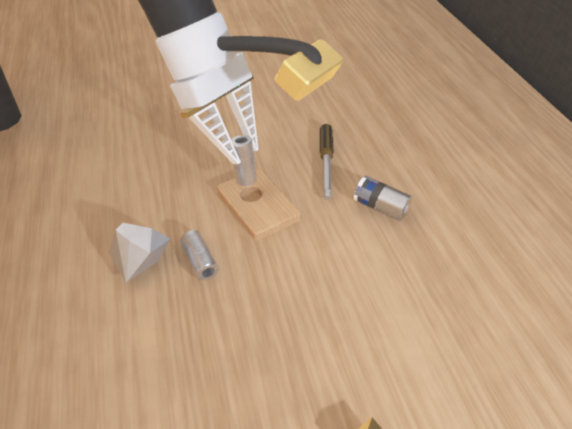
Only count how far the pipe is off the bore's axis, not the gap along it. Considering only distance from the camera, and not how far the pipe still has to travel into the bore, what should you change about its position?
Move it farther from the camera
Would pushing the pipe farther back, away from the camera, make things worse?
No
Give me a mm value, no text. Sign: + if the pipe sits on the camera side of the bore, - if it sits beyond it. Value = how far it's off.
5.0
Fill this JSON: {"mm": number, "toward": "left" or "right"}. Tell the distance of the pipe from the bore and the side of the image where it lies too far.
{"mm": 4.4, "toward": "left"}
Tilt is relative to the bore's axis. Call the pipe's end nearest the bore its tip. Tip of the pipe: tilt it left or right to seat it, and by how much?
Left by 4°
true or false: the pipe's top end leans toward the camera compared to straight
false
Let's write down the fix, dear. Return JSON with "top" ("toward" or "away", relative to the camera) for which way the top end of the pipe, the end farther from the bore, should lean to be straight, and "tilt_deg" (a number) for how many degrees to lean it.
{"top": "toward", "tilt_deg": 10}
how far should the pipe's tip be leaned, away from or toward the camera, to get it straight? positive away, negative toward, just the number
+10°
